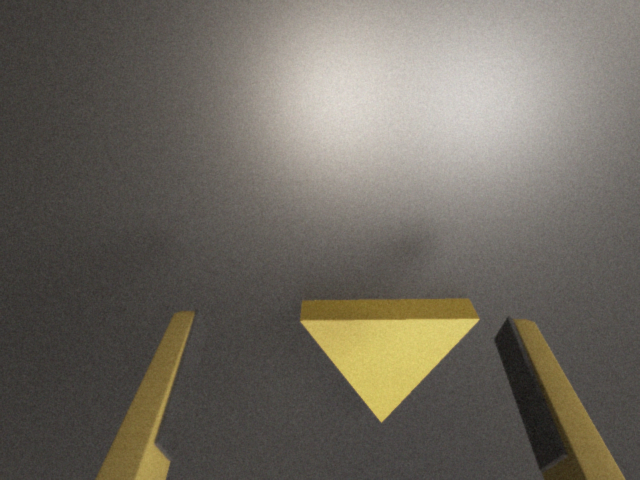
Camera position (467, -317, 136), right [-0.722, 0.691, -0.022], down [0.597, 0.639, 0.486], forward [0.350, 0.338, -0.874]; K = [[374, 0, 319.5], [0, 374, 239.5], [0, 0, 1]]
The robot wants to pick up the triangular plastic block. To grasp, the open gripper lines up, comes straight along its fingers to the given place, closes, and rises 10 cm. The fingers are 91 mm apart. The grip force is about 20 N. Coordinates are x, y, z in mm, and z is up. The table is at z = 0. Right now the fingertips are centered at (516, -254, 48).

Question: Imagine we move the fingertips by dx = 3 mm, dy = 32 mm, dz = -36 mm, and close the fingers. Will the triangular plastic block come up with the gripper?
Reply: Yes.

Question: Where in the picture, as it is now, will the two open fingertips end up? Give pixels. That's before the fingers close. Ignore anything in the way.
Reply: (284, 308) and (499, 313)
